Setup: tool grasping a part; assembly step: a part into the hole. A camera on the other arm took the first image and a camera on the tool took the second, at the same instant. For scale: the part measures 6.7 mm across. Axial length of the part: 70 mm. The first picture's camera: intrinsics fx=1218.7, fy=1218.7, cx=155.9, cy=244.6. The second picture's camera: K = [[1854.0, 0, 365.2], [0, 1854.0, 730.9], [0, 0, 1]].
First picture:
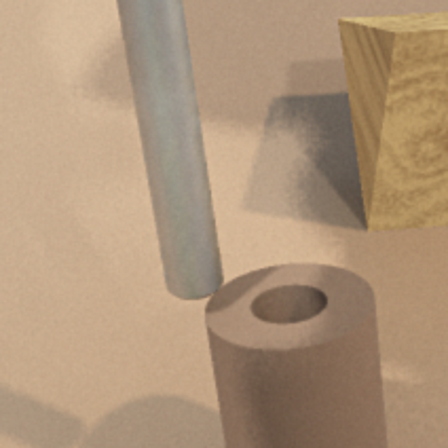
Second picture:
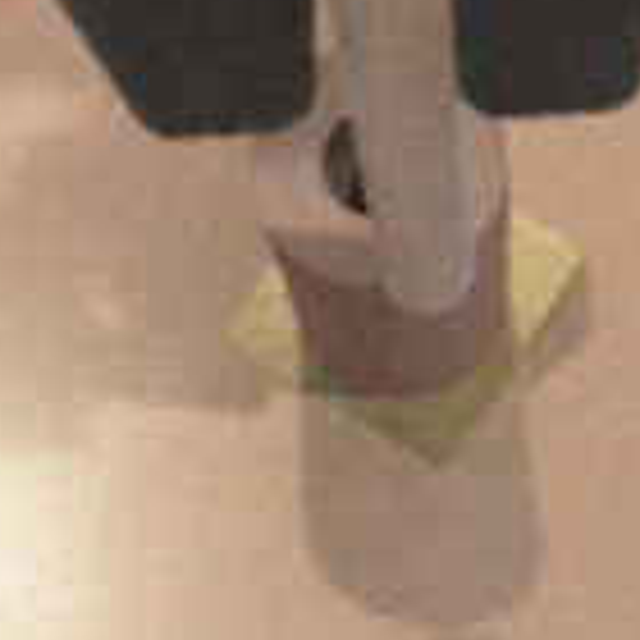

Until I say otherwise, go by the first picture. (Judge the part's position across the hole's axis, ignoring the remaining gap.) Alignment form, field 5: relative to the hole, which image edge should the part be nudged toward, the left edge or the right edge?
Right edge
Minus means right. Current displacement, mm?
10.2 mm
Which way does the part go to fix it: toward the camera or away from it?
Toward the camera, 2.2 mm.
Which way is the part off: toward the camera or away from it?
Away from the camera, 2.2 mm.
